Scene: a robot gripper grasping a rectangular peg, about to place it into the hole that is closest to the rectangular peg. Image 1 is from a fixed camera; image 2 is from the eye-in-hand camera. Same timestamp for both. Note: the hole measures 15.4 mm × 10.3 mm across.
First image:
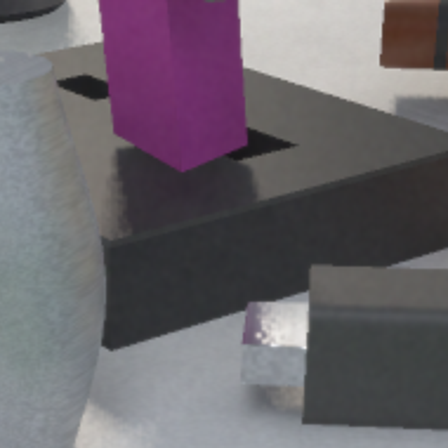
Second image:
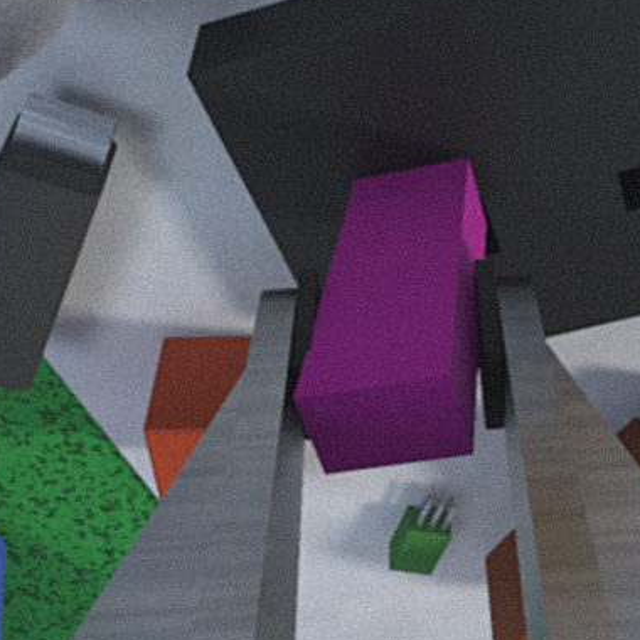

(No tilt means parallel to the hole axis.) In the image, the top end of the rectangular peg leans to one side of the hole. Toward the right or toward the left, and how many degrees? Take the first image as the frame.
Toward the left, 5°
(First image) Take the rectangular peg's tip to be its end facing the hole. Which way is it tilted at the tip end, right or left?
right
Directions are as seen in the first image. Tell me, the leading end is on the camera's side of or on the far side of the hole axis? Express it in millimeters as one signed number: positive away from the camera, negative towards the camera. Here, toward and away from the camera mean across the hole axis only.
-5.2
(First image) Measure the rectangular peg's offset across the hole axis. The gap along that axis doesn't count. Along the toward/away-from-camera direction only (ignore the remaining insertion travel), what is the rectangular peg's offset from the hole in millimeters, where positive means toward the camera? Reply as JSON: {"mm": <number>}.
{"mm": 5.2}
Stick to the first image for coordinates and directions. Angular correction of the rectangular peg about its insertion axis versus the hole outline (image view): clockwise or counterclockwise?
counterclockwise
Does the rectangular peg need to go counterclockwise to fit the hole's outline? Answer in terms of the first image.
Yes
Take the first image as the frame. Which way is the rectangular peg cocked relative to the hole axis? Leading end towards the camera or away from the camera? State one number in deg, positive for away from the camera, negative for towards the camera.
9
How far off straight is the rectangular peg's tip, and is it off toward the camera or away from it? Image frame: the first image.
9°, away from the camera
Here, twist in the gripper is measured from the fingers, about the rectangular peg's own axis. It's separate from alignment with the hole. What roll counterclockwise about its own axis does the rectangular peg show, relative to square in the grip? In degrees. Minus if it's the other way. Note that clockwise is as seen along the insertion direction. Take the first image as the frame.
12
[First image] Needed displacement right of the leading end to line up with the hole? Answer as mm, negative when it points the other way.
6.5
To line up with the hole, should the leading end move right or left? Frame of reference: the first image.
right
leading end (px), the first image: (179, 138)
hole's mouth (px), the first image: (230, 139)
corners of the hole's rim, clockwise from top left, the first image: (162, 132), (223, 118), (299, 145), (236, 161)
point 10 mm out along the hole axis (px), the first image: (232, 61)
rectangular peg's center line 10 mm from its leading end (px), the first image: (172, 63)
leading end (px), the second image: (421, 202)
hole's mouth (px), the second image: (438, 239)
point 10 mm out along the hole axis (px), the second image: (441, 289)
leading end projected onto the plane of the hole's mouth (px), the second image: (420, 194)
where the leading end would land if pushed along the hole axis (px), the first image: (179, 151)
